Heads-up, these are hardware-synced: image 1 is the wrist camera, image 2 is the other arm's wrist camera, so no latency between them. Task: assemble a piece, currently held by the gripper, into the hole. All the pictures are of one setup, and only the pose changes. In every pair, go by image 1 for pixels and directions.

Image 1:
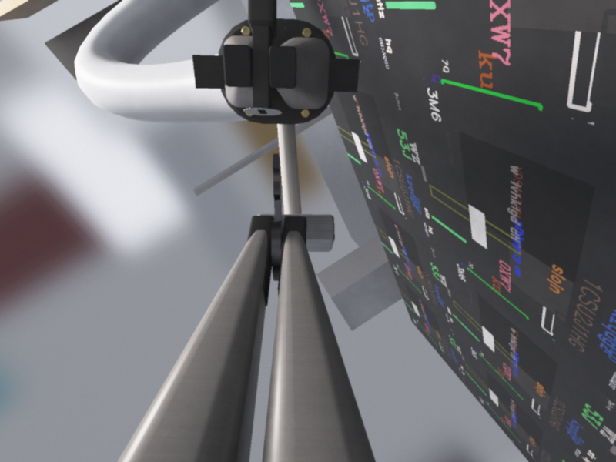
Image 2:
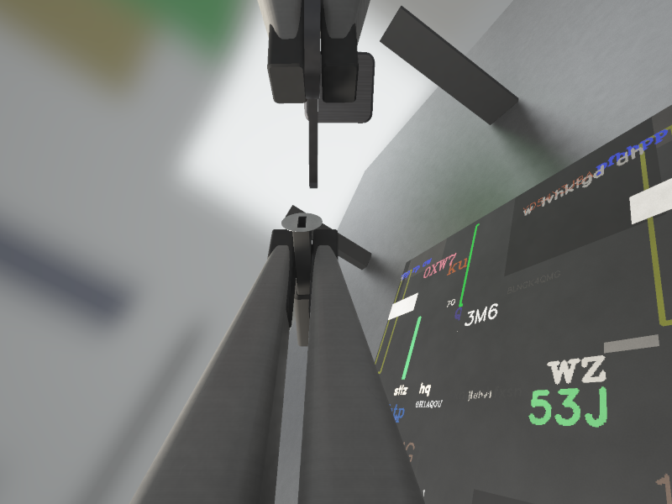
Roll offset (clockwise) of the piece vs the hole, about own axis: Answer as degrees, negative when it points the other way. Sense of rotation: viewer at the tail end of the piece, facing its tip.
0
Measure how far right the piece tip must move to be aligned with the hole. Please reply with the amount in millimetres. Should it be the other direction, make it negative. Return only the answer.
-5.2
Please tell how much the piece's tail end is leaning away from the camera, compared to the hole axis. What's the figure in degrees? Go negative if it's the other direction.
0
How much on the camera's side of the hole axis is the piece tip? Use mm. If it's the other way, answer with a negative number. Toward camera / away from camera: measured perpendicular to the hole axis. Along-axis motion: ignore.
-4.5
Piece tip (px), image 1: (276, 153)

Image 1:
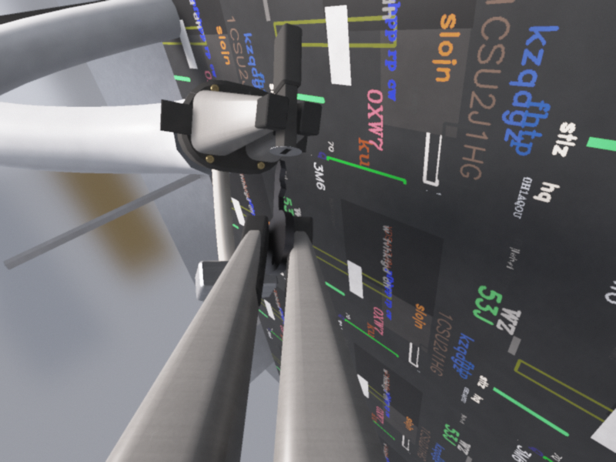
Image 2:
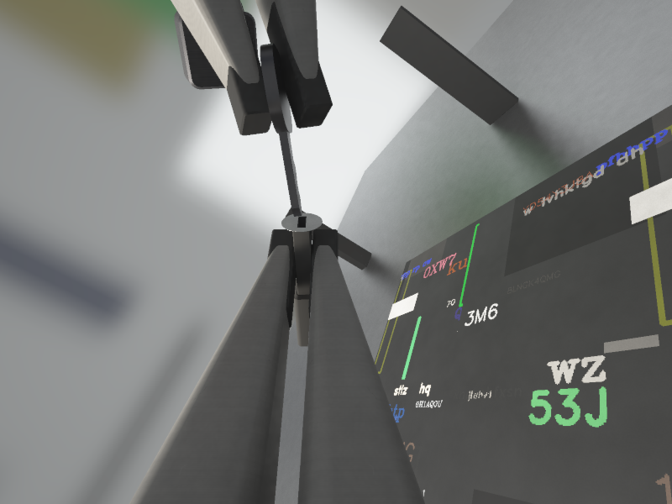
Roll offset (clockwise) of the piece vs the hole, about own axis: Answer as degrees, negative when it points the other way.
0
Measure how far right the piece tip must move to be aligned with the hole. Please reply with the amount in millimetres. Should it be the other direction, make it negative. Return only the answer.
1.8
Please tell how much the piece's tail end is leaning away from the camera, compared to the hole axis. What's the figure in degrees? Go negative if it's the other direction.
-19
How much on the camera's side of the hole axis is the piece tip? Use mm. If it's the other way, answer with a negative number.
-2.5
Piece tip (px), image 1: (281, 161)

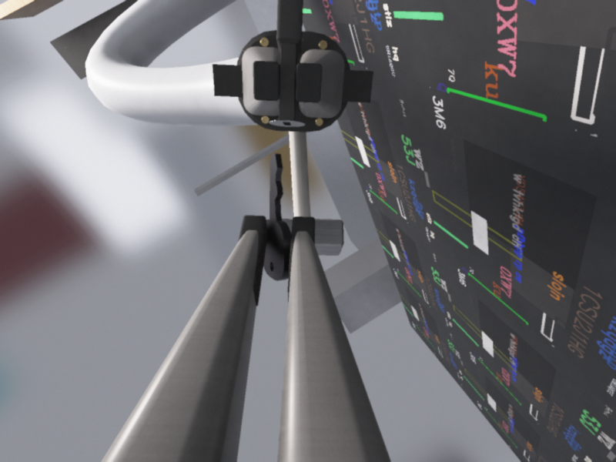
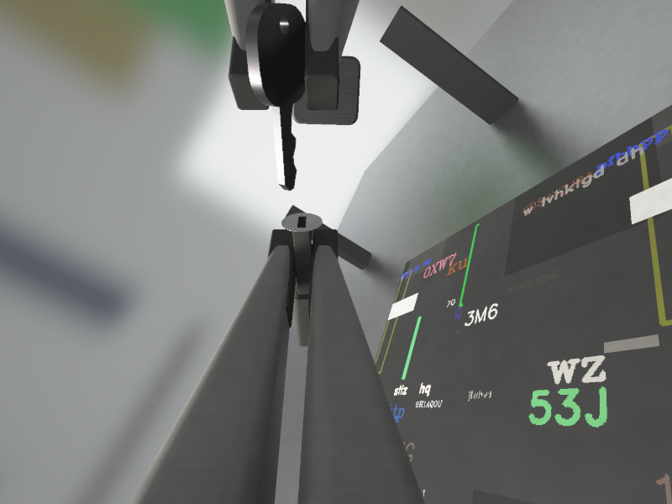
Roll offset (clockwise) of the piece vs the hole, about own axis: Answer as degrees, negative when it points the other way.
28
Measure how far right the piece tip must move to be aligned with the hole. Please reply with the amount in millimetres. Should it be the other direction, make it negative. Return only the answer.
3.6
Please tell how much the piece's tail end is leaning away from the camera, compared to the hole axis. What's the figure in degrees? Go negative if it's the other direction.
0
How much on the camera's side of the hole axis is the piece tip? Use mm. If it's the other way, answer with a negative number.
0.6
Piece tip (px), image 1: (276, 153)
